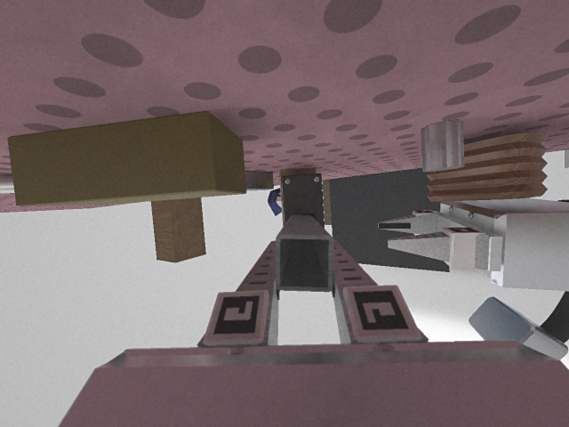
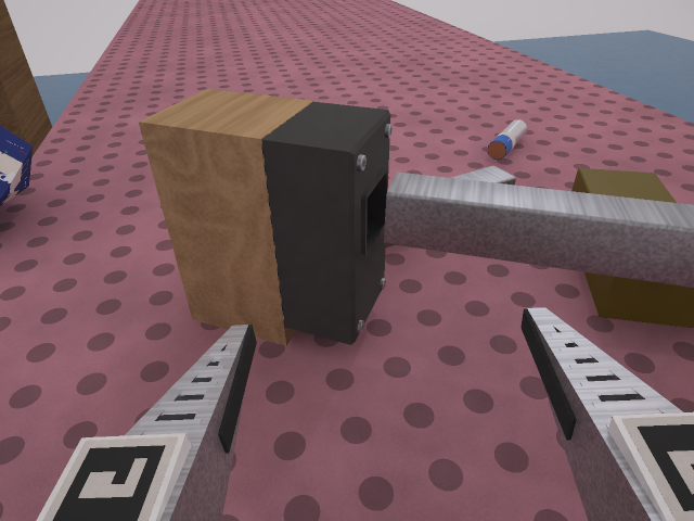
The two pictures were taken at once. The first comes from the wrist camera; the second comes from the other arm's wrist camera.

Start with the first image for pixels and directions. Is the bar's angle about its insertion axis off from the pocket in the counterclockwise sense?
No.
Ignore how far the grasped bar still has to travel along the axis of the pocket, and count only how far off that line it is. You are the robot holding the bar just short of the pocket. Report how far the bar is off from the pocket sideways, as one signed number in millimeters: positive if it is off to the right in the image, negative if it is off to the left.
-4.6 mm
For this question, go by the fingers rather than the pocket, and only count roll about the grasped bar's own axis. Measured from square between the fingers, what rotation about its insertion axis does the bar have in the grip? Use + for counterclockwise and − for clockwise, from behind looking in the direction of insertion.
-4°
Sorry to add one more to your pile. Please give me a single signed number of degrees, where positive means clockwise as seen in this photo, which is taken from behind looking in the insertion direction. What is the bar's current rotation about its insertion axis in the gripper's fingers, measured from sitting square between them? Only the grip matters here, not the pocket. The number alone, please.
4
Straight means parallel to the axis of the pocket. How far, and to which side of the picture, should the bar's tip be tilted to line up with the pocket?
6° to the left
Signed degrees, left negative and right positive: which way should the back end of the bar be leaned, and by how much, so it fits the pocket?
+6°
